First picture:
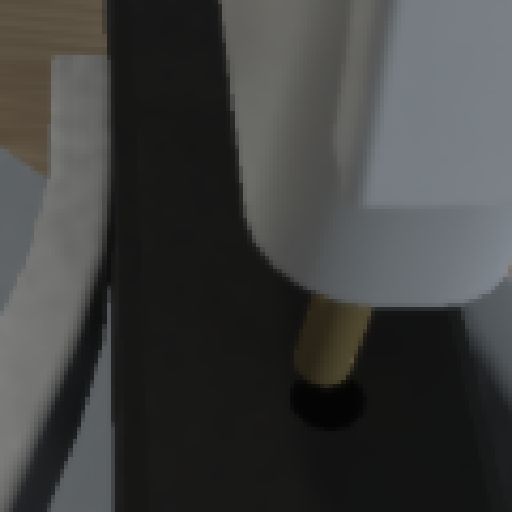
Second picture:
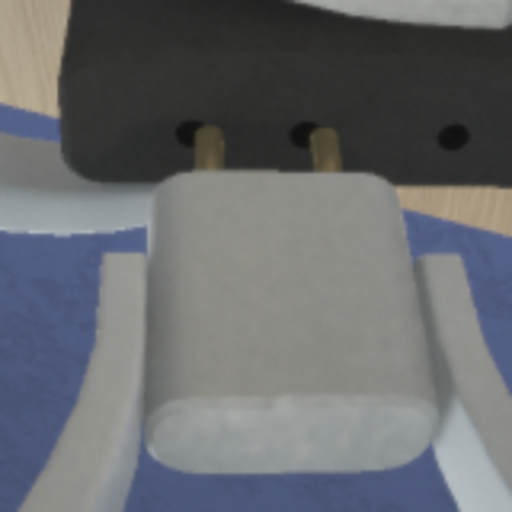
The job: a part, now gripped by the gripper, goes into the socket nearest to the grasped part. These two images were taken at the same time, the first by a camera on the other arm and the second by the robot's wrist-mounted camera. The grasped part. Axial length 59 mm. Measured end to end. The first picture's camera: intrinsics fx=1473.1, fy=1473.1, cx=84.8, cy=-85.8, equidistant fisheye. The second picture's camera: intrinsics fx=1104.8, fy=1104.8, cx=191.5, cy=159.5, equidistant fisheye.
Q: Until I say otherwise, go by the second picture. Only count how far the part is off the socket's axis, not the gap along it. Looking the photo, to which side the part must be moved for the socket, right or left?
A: Left
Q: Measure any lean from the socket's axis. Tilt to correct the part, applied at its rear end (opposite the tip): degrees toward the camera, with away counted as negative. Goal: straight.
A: 6°
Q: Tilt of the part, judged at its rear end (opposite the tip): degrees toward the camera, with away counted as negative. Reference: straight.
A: -6°
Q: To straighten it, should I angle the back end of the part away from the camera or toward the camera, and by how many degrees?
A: Toward the camera, 6 degrees
